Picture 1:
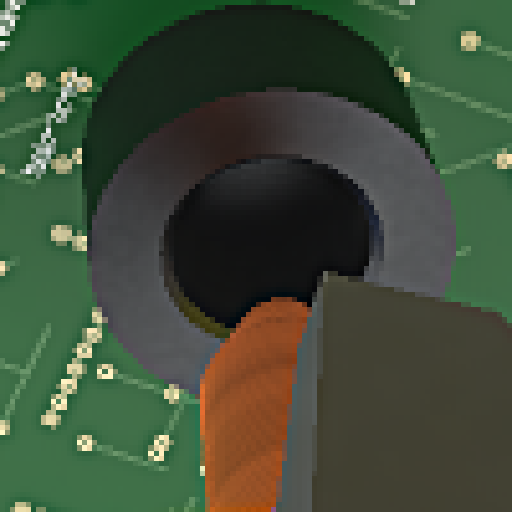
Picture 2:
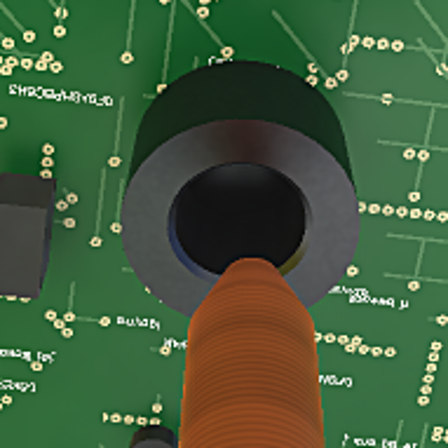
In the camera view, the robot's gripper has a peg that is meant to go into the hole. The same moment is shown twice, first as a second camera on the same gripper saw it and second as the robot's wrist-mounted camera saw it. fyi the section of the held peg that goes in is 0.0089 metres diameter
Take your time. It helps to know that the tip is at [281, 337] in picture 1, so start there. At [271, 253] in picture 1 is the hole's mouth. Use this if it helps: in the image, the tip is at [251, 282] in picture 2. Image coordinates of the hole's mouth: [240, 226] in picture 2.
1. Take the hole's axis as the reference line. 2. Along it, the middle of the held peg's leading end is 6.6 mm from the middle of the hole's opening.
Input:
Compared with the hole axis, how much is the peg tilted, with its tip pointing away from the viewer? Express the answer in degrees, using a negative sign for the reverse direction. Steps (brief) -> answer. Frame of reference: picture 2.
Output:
If it were straight, the peg would be seen about 39° from end-on
It's seen about 41° from end-on
Its rear end leans 41 - 39 = 2° away from the viewer, so its tip points toward the viewer
=> -2
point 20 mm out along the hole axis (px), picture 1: [326, 497]
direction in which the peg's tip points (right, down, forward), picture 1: [0.02, -0.36, 0.93]
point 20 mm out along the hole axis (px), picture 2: [241, 428]
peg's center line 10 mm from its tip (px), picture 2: [251, 391]
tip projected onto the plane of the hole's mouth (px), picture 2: [250, 227]
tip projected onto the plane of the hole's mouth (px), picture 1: [265, 266]
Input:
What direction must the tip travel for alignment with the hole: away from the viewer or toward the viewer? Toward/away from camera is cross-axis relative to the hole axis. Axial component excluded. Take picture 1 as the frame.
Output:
toward
